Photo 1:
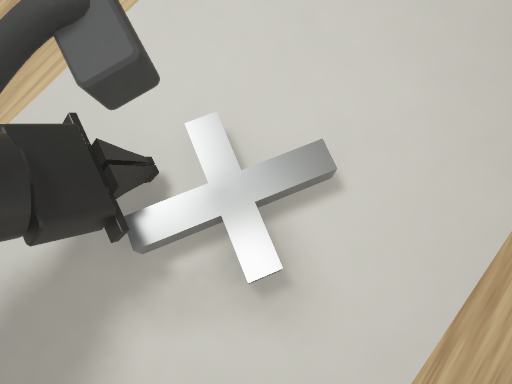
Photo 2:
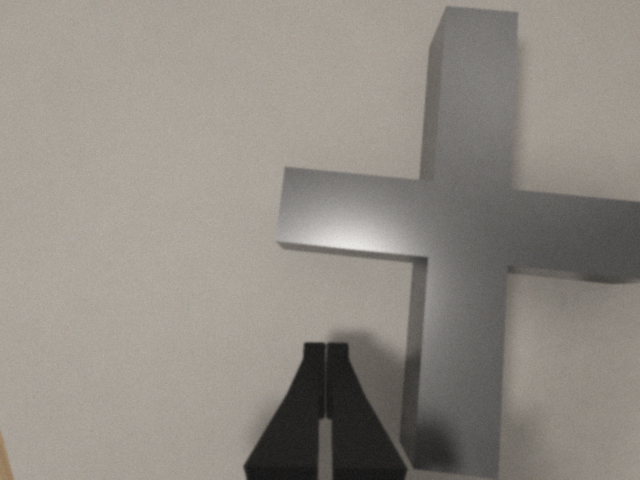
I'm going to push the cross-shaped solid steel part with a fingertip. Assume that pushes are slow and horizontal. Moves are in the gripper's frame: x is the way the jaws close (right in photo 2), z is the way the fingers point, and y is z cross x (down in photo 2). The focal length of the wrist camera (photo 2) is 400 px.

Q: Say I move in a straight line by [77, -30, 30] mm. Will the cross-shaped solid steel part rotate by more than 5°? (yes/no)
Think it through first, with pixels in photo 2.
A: The push goes from [326, 355] to [547, 232].
In photo 2, it goes mostly right.
The center of mass is at [458, 228].
The push's line passes below the center of mass.
Pushing right, below the center of mass, turns it counterclockwise.
Answer: yes

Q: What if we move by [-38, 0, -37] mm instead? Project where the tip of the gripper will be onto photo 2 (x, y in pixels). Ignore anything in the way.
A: [183, 470]
